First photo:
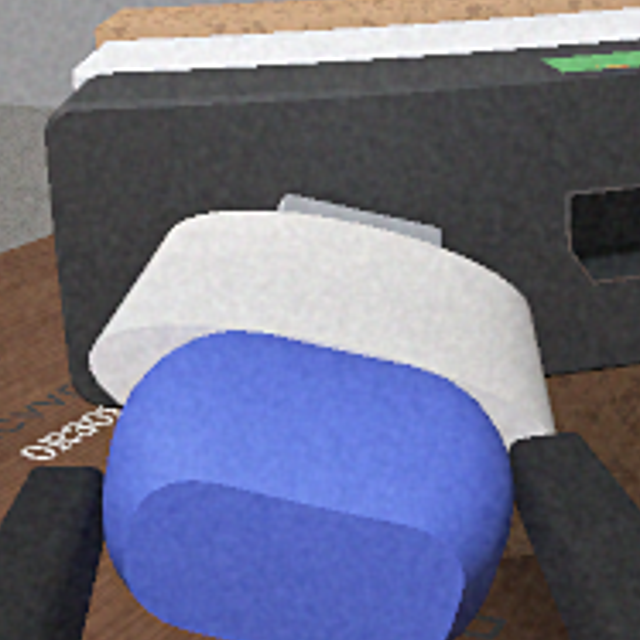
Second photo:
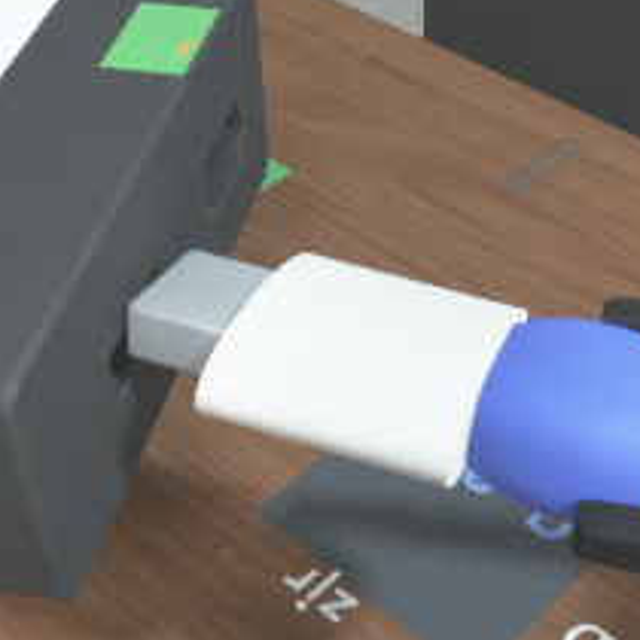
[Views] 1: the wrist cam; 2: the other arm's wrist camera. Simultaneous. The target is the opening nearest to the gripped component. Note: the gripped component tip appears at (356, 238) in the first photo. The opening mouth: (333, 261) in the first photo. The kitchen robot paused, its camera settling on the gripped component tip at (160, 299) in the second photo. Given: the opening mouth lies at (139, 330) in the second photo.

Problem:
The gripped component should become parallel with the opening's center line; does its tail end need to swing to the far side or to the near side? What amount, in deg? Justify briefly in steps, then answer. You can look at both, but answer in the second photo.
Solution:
If it were straight, the gripped component would be seen about 71° from end-on
It's seen about 68° from end-on
Its tail end leans 71 - 68 = 3° to the near side, so its tip points to the far side
Answer: 3 degrees to the far side

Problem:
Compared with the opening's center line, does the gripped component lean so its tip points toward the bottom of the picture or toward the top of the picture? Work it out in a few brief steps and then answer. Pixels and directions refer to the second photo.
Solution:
Tip at (160, 299)
50 mm back along its center line: (459, 383)
If it were straight, that would be at (470, 342)
The difference has a component of 41.6 px toward the bottom of the picture
At about 6.58 px/mm, that's 41.6 / 6.58 = 6.3 mm
Its tail end leans asin(6.3 / 50) = 7° that way, so its tip points toward the top of the picture
Answer: up

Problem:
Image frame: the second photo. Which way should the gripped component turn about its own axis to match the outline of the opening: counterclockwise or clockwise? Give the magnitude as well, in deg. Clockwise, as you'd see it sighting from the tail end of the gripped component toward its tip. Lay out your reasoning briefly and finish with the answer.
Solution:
Across its tip, its midline runs from (159, 323) to (161, 276)
Matched to the opening, that would run from (162, 319) to (157, 279)
So it's rolled about 16° clockwise
Answer: 16 degrees counterclockwise

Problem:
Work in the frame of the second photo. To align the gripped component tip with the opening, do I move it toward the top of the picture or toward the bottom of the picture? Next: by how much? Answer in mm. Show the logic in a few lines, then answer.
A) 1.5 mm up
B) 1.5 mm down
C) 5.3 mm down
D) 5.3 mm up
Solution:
Tip at (160, 299), opening at (139, 330)
Gap along the axis ≈ 2.9 mm
Pushed straight in, it lands at (143, 297)
Its miss has a component of 32.8 px toward the top of the picture
Scale that way ≈ 6.22 px/mm
Offset = 32.8 / 6.22 = 5.3 mm
Answer: C

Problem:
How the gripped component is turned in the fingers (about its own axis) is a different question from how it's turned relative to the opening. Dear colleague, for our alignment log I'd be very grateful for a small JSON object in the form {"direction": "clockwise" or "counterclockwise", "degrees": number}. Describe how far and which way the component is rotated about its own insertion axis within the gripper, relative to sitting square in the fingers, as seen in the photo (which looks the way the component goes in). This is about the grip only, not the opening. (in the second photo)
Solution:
{"direction": "clockwise", "degrees": 16}

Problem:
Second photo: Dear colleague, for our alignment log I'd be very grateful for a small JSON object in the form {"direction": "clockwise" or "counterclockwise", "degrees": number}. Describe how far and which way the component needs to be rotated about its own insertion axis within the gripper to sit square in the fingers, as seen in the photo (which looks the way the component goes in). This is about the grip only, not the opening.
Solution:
{"direction": "counterclockwise", "degrees": 16}

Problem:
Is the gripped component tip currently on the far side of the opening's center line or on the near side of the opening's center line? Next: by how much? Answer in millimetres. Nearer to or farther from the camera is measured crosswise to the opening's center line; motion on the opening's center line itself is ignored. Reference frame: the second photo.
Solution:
0.5 mm to the near side

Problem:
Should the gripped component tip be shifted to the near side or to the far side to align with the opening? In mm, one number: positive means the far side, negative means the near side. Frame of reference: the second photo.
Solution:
0.5
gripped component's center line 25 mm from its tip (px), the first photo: (344, 304)
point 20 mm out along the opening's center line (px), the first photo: (341, 306)
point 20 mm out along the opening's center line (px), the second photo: (259, 347)
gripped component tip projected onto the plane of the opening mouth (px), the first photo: (355, 233)

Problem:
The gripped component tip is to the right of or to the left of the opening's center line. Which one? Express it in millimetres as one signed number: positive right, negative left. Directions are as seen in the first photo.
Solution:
4.0

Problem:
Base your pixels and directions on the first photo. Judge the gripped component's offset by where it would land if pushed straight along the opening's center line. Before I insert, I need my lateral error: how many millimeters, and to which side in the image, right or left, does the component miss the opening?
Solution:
4.0 mm, right
